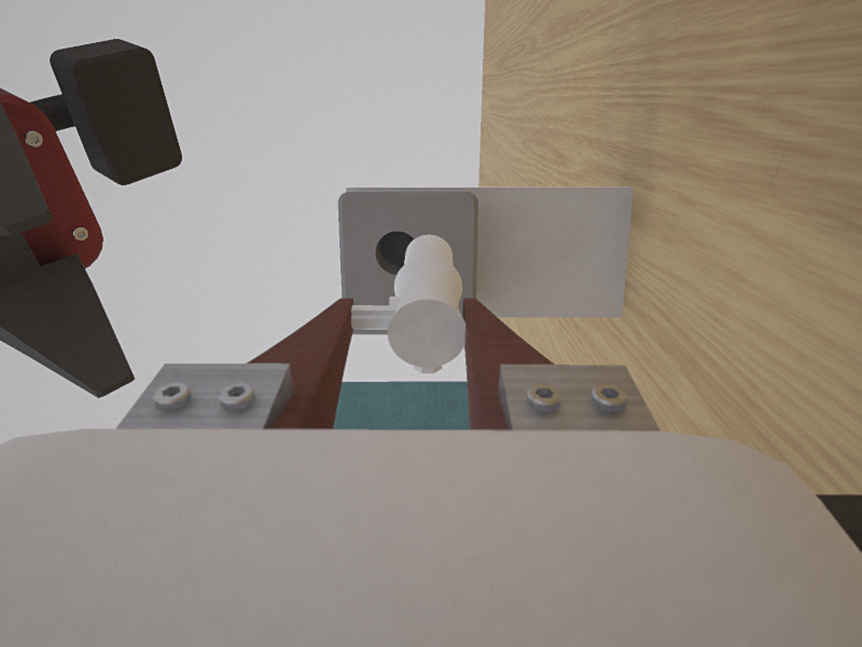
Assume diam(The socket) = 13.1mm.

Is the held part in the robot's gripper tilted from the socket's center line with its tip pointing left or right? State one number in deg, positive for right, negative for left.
1.1
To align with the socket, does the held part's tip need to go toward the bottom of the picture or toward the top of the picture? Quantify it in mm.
2.1 mm down
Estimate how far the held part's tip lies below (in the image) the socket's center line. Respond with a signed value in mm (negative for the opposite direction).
-2.1
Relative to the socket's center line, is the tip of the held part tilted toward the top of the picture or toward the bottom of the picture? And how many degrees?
15.5° up
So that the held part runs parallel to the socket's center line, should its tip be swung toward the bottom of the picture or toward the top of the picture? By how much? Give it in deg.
15.5° down
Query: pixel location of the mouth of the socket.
(397, 253)
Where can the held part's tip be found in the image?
(429, 256)
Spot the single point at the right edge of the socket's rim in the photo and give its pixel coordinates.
(419, 253)
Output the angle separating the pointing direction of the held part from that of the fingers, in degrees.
0.0
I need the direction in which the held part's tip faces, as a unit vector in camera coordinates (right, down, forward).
[0.01, -0.50, 0.87]
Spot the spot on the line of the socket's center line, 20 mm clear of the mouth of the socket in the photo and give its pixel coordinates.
(393, 262)
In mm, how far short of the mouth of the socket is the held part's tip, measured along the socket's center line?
Can't tell exactly from nearly end-on: probably 12 to 30 mm. A look from the side would settle it.
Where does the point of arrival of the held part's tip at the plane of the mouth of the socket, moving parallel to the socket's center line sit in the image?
(428, 246)
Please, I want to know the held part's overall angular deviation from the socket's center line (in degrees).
15.6
